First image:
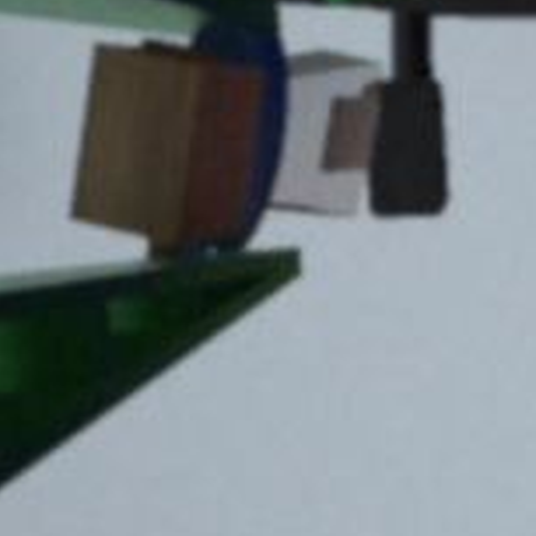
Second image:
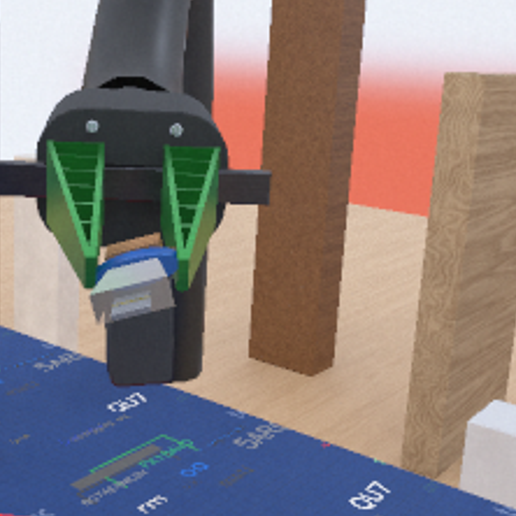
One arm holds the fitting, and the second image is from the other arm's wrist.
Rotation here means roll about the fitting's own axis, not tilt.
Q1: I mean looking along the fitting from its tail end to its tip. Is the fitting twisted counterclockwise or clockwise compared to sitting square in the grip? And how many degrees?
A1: clockwise, 16°
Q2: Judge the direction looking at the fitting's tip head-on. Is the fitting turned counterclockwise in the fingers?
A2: yes
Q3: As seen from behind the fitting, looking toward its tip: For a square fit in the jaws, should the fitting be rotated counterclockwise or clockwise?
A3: counterclockwise
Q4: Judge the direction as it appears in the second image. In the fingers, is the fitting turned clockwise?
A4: no
